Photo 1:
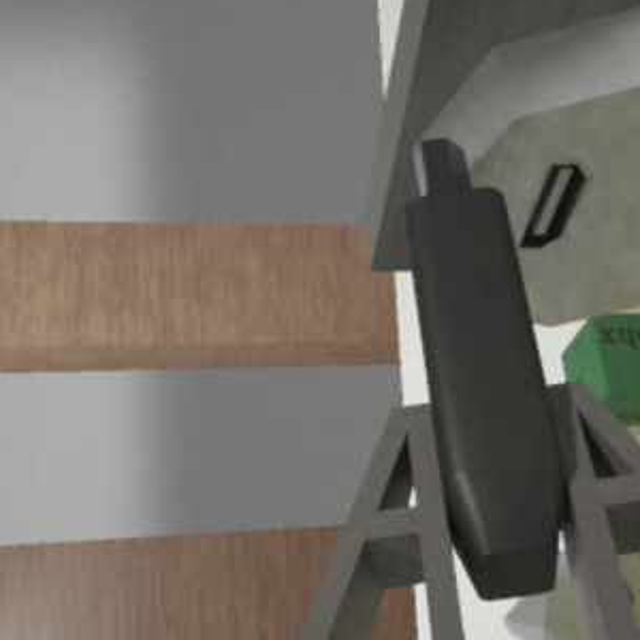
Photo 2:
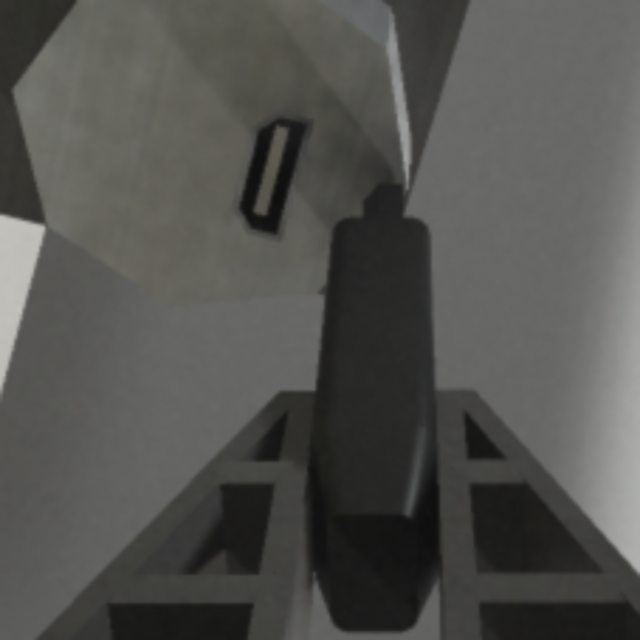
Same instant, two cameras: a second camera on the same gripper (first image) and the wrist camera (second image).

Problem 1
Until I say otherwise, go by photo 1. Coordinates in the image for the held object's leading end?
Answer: [446, 182]
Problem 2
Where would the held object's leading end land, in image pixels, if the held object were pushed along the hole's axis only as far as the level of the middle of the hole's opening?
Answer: [445, 180]
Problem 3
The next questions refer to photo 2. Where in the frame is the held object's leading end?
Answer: [383, 238]
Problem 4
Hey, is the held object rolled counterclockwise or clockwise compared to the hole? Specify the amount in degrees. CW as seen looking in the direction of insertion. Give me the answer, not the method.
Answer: 15.8° counterclockwise
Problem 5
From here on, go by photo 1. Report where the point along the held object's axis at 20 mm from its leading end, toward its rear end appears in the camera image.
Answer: [472, 330]
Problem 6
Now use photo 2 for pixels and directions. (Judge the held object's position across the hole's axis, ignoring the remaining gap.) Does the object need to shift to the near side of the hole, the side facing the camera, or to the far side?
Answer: near
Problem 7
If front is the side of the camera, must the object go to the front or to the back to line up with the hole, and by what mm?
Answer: To the front, 5 mm.
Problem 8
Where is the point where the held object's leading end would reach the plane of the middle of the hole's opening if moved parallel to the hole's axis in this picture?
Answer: [383, 237]
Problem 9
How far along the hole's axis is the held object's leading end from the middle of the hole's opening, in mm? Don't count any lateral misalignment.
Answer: 0 mm
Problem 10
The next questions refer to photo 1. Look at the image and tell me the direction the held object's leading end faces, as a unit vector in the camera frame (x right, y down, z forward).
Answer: [-0.11, -0.83, 0.55]
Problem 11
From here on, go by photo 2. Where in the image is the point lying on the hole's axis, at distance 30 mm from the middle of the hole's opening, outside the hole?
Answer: [224, 352]
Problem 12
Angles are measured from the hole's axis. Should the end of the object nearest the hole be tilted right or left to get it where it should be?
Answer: right
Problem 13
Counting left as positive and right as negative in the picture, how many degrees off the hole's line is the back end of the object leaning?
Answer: -1.6°
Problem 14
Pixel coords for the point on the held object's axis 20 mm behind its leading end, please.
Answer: [380, 356]
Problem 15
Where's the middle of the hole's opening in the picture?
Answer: [270, 174]
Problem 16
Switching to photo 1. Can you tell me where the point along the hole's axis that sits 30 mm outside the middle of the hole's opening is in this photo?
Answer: [620, 431]
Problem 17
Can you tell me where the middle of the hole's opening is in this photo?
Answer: [553, 208]
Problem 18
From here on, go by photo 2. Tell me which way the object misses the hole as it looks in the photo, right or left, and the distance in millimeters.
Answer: Right, 14 millimeters
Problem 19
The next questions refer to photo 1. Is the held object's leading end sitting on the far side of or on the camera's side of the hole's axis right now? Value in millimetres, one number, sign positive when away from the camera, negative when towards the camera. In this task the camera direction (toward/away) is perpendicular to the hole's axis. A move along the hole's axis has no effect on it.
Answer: -10
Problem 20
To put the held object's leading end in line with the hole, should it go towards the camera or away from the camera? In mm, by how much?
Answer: 10 mm away
